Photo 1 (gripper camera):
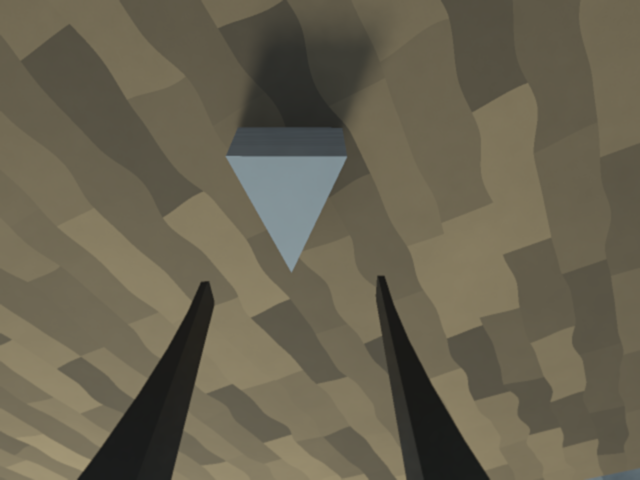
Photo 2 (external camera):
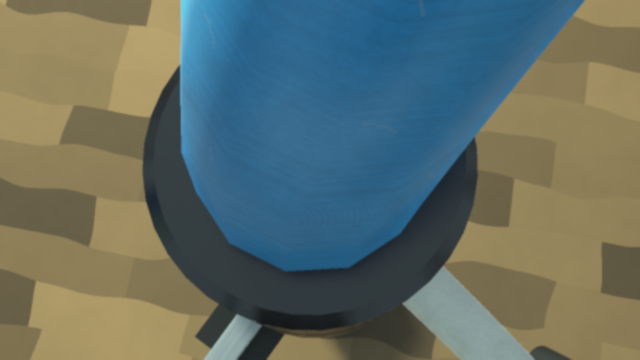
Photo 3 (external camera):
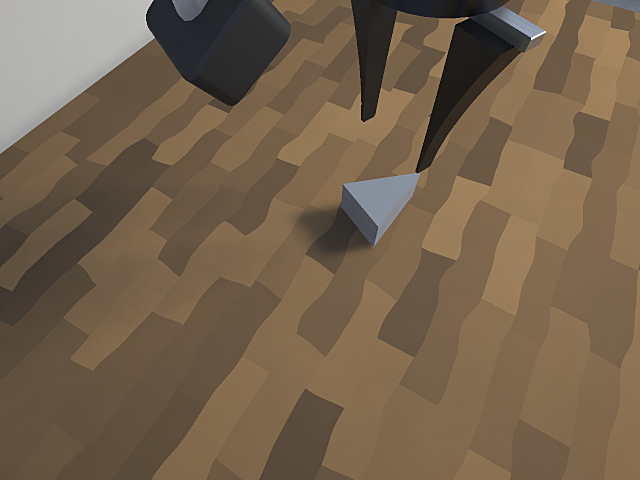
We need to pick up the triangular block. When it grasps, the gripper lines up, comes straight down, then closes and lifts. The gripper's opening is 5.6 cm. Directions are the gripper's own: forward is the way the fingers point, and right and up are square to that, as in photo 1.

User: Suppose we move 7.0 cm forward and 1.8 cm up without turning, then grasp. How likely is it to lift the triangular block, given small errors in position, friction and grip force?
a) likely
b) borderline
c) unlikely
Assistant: b
